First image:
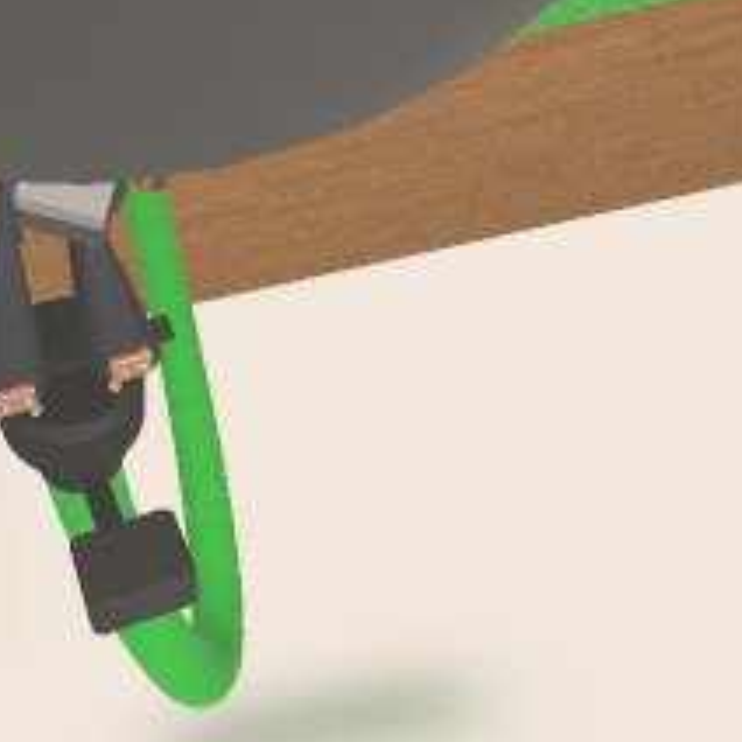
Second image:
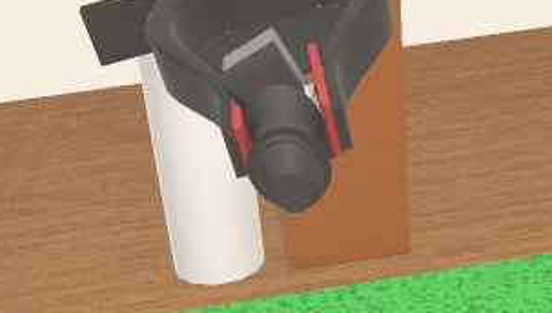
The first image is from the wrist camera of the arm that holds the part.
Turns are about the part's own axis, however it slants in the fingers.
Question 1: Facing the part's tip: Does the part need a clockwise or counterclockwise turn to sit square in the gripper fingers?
clockwise
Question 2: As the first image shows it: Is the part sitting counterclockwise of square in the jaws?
no
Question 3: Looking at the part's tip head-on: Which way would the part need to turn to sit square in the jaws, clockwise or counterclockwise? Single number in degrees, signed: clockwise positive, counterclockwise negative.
17
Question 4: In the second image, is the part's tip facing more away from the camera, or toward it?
toward
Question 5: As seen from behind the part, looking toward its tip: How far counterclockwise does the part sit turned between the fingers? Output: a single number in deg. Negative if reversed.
-17
